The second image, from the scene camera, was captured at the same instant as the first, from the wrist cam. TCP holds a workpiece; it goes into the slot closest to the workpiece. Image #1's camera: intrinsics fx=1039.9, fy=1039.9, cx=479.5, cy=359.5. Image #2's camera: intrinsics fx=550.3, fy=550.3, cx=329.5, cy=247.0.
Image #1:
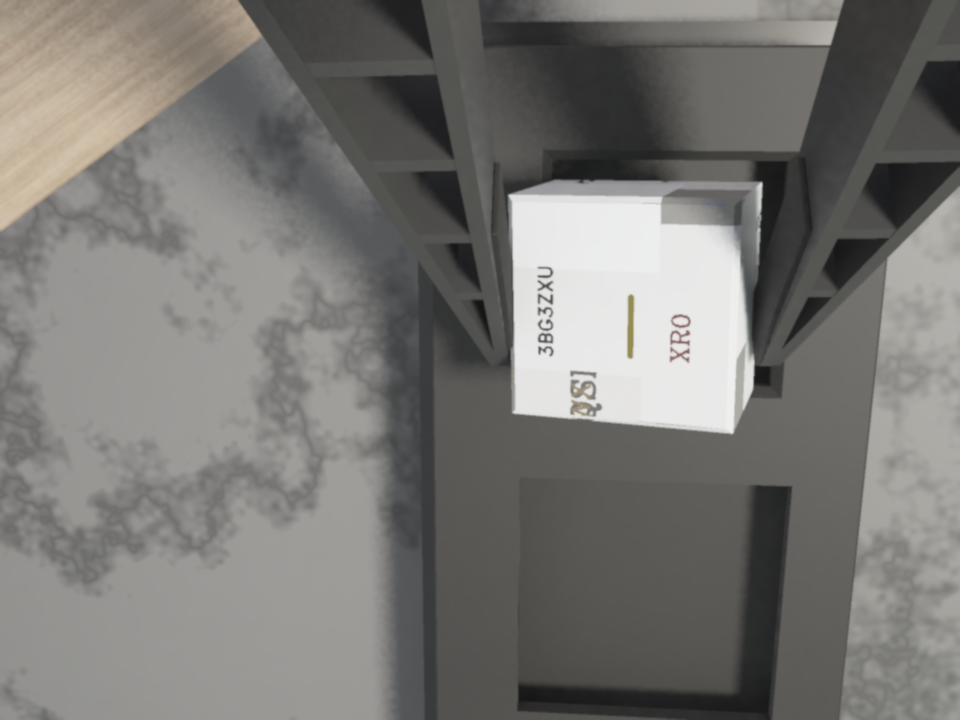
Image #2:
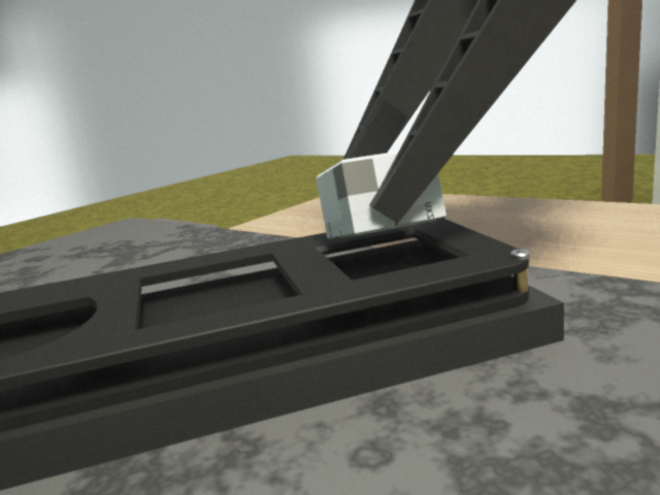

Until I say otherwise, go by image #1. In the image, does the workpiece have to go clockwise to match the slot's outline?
Yes.
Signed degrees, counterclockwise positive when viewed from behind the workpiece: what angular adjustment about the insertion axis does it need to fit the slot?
-2
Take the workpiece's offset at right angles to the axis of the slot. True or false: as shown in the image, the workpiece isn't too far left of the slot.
False
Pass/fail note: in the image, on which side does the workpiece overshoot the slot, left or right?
Left
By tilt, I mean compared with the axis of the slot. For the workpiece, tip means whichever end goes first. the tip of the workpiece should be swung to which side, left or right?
left
